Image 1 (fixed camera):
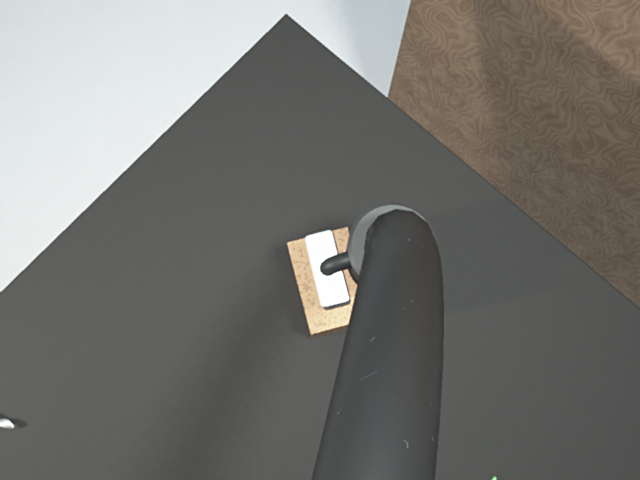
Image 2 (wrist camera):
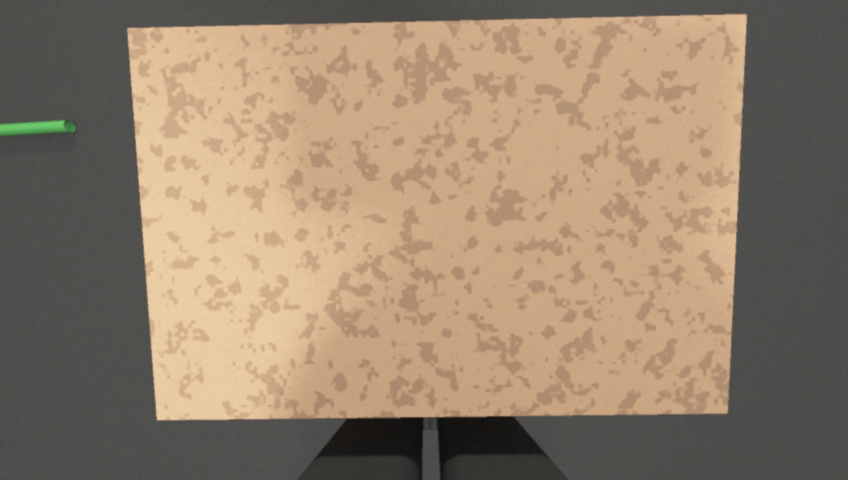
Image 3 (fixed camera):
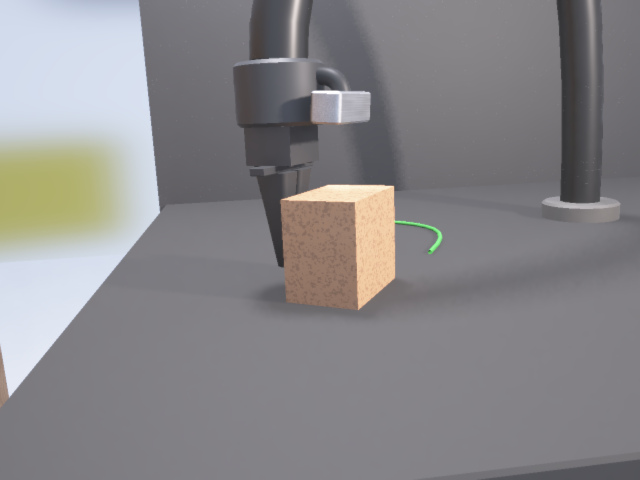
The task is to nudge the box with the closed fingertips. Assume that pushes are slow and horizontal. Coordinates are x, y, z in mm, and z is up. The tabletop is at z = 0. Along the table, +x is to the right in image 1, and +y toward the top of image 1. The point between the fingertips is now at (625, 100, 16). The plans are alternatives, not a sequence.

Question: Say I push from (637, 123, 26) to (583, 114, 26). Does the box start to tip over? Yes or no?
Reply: No

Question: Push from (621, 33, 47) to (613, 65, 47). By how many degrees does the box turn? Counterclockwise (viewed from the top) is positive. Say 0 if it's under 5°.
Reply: 15

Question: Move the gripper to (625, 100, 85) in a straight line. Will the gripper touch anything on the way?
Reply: No

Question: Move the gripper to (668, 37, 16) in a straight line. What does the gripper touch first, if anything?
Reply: Nothing
